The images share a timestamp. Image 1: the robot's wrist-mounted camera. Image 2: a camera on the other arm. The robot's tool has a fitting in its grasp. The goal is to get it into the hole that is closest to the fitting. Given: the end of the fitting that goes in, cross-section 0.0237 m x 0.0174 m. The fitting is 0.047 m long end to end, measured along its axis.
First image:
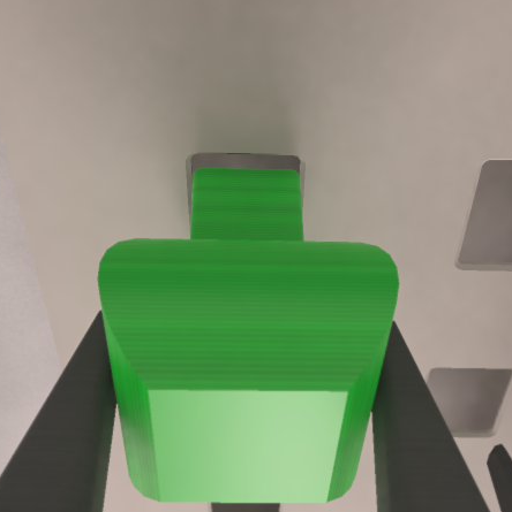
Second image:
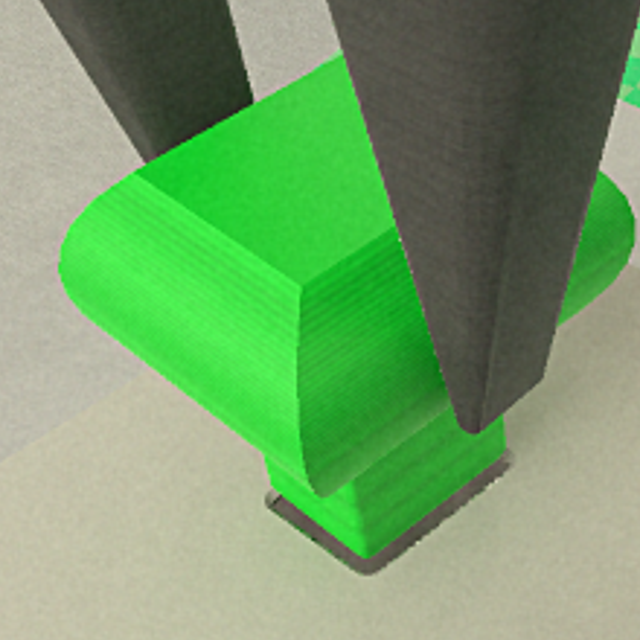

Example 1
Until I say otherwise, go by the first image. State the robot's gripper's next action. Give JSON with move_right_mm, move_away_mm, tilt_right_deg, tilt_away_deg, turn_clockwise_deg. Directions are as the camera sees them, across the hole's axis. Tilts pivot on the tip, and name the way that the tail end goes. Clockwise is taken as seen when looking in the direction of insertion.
{"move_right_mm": 0.0, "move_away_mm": 0.0, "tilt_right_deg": -1, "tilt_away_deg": -2, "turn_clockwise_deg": -1}
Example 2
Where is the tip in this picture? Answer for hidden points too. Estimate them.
[245, 218]
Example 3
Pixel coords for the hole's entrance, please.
[245, 213]
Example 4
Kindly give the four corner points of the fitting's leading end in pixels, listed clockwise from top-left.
[196, 167], [297, 169], [289, 263], [198, 262]
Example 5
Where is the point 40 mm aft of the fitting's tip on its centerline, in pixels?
[246, 410]
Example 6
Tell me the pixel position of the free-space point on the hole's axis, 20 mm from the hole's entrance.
[242, 297]
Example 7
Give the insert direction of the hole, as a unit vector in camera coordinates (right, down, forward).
[0.00, -0.76, 0.65]
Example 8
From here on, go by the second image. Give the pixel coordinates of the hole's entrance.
[392, 479]
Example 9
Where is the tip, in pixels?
[390, 471]
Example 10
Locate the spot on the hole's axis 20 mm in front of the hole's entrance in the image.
[372, 356]
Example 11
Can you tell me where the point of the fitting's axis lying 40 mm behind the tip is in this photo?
[344, 210]
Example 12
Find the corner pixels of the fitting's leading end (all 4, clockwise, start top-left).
[275, 489], [412, 390], [504, 453], [366, 561]
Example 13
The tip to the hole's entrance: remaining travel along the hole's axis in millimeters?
1.4 mm
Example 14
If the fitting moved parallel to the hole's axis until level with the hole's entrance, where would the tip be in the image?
[392, 479]
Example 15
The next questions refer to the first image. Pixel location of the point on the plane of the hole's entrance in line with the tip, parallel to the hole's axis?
[245, 213]
